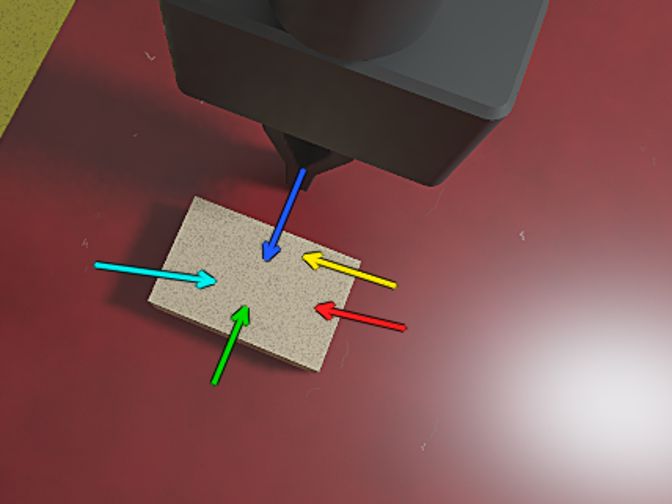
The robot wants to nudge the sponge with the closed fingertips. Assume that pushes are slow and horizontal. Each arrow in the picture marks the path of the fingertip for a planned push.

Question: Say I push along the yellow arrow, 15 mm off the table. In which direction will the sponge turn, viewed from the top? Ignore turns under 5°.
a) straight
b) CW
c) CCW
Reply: c
